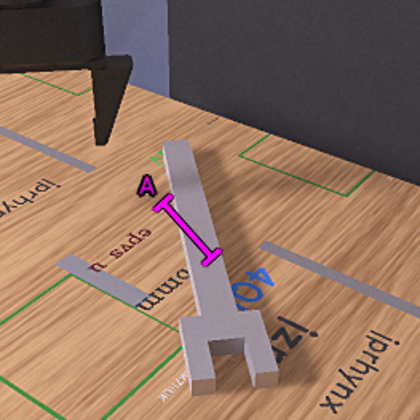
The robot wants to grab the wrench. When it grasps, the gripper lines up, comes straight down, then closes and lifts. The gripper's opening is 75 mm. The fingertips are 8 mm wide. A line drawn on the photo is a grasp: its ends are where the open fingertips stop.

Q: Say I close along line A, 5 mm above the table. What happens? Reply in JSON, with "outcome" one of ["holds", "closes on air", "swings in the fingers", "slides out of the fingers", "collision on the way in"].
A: {"outcome": "collision on the way in"}
